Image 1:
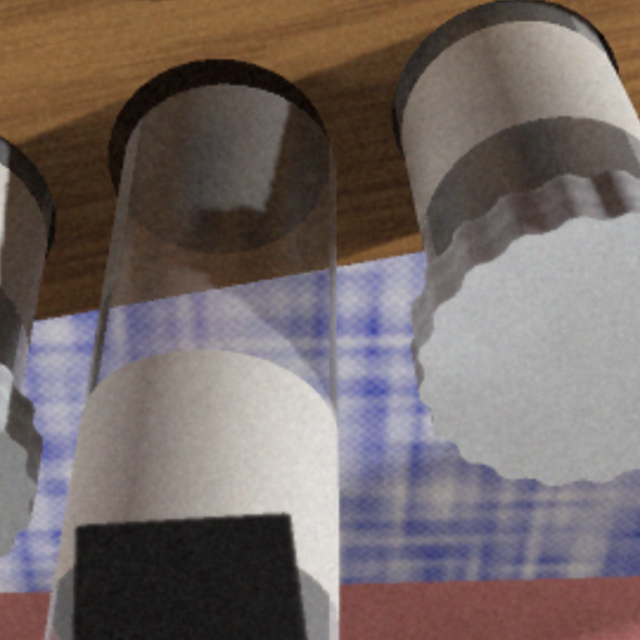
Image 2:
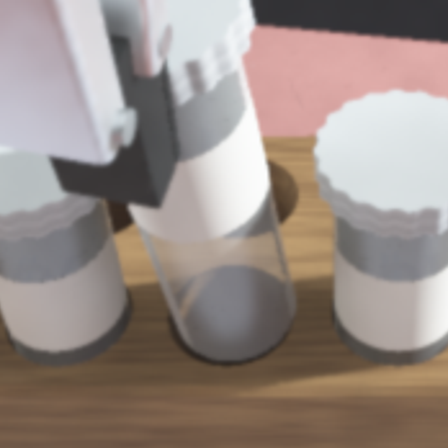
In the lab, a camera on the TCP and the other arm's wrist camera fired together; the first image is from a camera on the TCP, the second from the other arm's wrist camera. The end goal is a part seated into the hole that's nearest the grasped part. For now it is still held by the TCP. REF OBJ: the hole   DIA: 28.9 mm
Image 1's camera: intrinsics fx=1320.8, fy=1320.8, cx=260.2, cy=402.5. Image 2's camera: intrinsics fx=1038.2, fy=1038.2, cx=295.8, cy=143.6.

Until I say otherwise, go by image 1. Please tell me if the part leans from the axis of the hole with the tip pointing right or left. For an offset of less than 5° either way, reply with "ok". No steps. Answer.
ok
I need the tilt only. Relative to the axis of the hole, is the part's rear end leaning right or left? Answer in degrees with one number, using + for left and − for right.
3
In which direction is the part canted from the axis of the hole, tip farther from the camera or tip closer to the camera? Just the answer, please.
Closer
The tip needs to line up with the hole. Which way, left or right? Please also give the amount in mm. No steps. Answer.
Left, 1.4 mm
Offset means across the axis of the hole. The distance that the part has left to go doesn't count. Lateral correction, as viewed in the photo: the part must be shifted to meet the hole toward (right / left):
Left
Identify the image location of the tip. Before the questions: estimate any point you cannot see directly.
[230, 169]
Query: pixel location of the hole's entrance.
[219, 161]
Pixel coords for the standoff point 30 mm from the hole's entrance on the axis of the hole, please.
[219, 299]
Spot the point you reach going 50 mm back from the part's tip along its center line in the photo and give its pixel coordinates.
[206, 472]
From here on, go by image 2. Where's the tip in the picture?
[236, 309]
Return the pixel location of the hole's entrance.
[231, 313]
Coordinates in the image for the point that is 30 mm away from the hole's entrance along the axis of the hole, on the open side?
[219, 223]
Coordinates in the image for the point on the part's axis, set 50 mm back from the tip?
[192, 169]
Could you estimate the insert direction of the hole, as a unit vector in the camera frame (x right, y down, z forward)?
[0.04, 0.73, 0.68]
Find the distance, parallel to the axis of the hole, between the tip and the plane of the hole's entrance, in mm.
1.9 mm
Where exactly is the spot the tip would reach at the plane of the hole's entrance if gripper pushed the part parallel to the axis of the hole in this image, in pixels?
[237, 314]
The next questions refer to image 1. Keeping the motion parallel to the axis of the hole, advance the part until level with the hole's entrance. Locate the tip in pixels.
[230, 161]
